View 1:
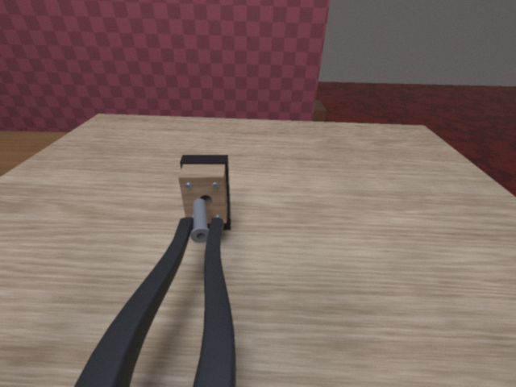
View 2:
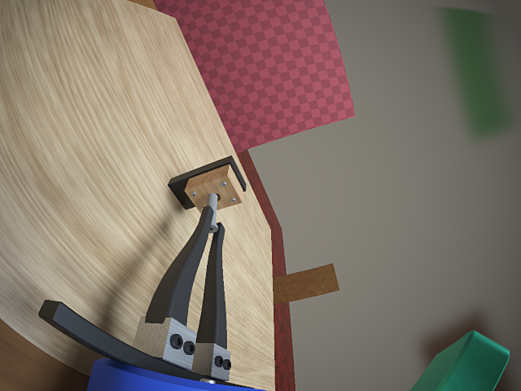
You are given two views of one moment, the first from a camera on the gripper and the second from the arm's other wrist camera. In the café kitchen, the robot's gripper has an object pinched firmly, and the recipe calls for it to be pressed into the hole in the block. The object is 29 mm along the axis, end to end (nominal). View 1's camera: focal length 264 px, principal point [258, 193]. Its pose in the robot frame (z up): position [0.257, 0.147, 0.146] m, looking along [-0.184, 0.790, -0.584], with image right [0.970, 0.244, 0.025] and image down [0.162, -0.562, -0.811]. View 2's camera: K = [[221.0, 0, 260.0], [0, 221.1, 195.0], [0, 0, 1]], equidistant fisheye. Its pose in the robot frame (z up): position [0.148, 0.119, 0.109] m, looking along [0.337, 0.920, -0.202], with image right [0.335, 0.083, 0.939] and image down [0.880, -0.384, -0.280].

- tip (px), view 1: [199, 203]
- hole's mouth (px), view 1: [205, 200]
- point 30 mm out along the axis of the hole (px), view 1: [200, 233]
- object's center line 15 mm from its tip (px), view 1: [200, 219]
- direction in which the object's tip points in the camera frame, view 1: [-0.21, -0.57, 0.79]
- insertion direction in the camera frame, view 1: [-0.06, -0.58, 0.81]
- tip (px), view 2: [212, 196]
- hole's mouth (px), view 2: [215, 197]
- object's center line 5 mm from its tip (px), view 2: [211, 201]
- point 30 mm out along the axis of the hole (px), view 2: [209, 225]
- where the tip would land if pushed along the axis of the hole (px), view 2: [213, 193]
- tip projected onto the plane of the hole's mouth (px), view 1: [199, 200]
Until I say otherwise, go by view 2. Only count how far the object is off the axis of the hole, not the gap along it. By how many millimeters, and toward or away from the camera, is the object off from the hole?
2.9 mm toward the camera.
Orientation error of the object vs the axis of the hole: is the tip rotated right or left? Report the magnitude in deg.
6° left
